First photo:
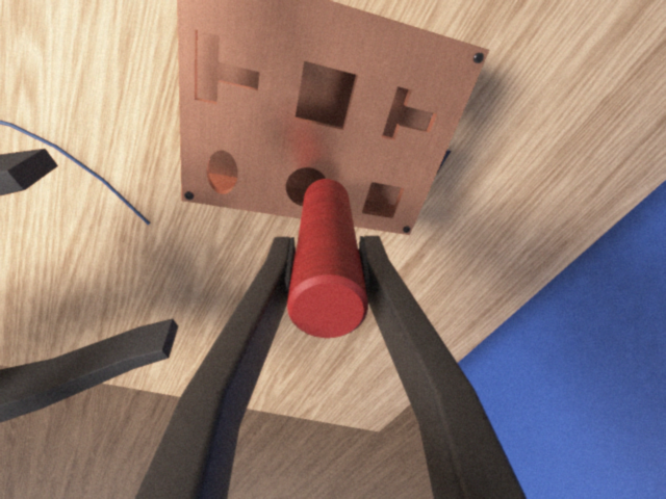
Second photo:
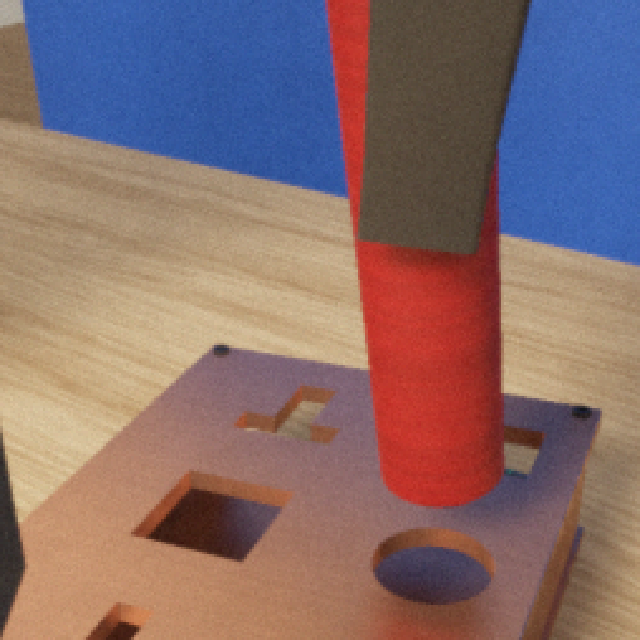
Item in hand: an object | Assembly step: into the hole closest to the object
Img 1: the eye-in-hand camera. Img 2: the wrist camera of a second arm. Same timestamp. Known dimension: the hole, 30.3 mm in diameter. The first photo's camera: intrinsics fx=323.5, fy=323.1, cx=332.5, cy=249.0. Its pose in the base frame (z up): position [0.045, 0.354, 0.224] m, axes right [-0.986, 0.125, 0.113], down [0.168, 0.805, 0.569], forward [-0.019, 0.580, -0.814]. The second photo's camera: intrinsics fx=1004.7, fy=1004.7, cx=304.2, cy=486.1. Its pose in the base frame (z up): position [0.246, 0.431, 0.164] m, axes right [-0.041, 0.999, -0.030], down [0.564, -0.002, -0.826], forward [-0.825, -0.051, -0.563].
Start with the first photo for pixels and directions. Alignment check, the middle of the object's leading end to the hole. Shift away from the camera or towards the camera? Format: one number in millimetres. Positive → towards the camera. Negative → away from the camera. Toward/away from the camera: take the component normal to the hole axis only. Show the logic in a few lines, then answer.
The first photo: tip at [326, 199], hole at [306, 187]
The second photo: tip at [442, 473], hole at [432, 564]
Let g be the gap along the axis, d the offset away from the first photo's camera, and s the offset to the right in the first photo
s ≈ 12.1 mm
In the first photo it looks 9.2 mm out along the axis: 0.41 g + 0.91 d - 0.06 s = 9.2
In the second photo it looks 22.3 mm out along the axis: 0.78 g + 0.06 d + 0.62 s = 22.3
Solving: g = 18.8 mm, d = 2.4 mm
Answer: 2.4
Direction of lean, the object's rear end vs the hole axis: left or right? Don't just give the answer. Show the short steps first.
Tip at [326, 199]
50 mm back along its center line: [326, 232]
If it were straight, that would be at [335, 239]
The difference has a component of 7.2 px left
At about 1.83 px/mm, that's 7.2 / 1.83 = 3.9 mm
Its rear end leans asin(3.9 / 50) = 4° that way, so its tip points right
Answer: Left
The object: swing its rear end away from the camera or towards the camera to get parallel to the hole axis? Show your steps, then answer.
If it were straight, the object would be seen about 27° from end-on
It's seen about 21° from end-on
Its rear end leans 27 - 21 = 6° towards the camera, so its tip points away from the camera
Answer: Away
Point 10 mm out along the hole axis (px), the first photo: [307, 193]
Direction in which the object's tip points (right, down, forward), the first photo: [-0.02, -0.49, 0.87]
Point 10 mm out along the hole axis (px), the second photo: [434, 531]
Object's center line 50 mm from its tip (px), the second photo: [430, 292]
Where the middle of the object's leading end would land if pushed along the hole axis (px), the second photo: [439, 534]
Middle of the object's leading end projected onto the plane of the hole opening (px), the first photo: [324, 188]
